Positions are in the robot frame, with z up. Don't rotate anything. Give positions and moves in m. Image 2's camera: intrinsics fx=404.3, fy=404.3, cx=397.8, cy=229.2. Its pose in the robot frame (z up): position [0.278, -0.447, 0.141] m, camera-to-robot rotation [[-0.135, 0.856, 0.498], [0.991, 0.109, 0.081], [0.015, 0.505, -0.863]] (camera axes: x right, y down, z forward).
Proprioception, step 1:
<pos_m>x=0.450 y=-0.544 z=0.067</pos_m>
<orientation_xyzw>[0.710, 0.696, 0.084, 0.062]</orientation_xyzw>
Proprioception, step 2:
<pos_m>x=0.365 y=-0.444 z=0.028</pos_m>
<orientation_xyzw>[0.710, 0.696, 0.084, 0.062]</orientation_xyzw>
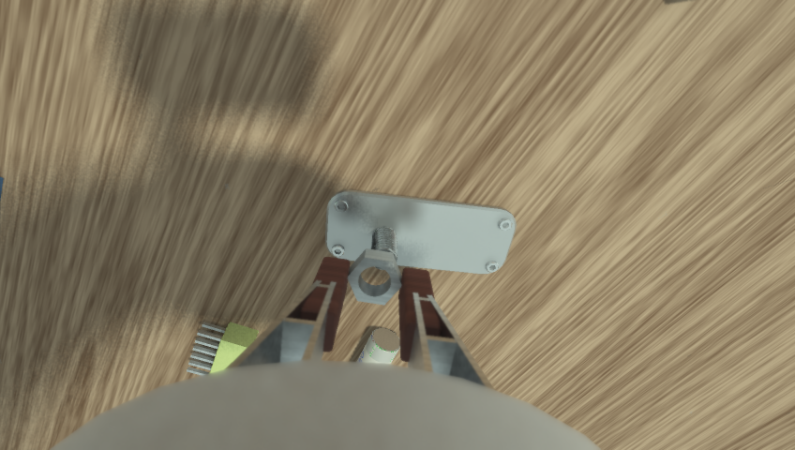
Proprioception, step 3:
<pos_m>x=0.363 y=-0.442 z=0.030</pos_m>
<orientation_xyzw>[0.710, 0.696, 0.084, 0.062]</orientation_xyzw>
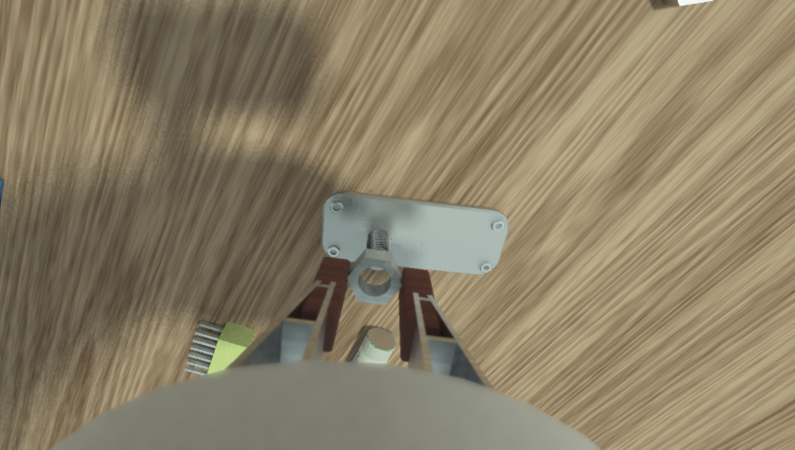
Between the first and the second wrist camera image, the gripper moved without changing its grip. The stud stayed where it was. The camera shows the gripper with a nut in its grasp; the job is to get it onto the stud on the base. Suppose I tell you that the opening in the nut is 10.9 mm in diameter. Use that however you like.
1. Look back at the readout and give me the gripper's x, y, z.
x=0.363 y=-0.442 z=0.030

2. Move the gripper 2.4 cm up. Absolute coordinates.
x=0.363 y=-0.442 z=0.054
